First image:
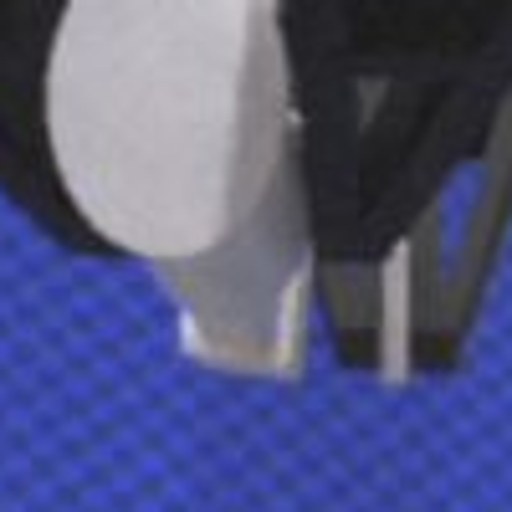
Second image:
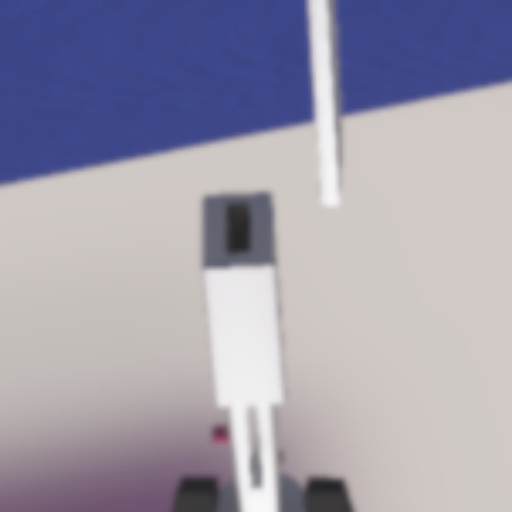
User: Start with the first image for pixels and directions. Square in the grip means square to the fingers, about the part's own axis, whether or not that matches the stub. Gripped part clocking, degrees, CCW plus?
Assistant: -6°
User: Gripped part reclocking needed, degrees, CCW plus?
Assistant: +6°
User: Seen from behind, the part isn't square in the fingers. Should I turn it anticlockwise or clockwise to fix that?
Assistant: anticlockwise
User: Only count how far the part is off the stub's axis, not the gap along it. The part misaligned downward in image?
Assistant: No
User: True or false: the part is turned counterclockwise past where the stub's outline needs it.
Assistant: False
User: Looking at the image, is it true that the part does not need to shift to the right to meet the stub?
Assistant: No
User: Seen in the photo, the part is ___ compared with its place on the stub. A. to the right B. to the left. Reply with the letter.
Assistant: B
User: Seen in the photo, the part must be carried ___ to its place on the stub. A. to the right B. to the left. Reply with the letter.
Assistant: A
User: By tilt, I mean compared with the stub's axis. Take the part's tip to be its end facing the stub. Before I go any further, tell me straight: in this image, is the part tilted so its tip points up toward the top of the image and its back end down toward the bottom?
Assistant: No
